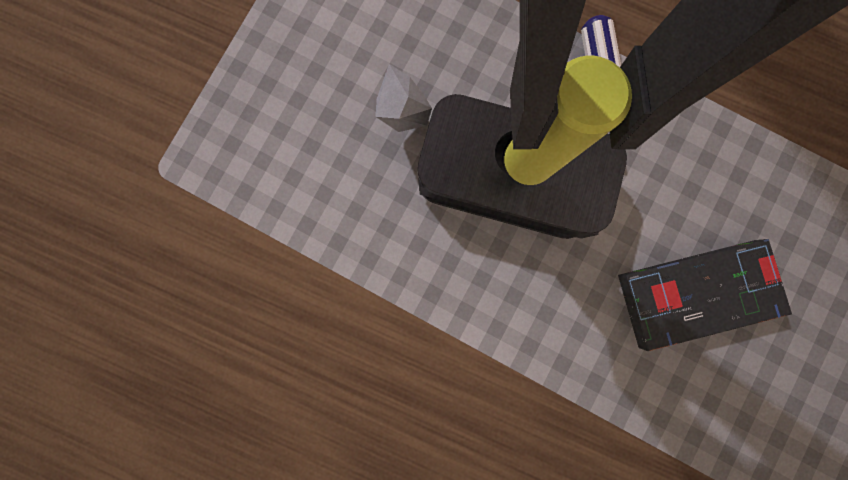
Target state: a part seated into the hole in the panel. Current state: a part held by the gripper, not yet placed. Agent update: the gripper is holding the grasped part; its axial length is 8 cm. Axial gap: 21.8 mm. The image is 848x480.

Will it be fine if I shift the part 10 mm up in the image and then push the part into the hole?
Yes. It's already straight, so go ahead.

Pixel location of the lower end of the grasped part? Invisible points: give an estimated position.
[528, 160]

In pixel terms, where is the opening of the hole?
[518, 153]

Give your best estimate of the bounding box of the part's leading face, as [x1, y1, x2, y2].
[507, 140, 550, 181]

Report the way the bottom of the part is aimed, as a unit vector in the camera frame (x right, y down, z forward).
[0.00, 0.07, 1.00]

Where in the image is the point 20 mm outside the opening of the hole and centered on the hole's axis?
[527, 142]

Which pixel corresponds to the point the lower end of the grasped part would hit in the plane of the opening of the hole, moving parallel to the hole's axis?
[519, 171]
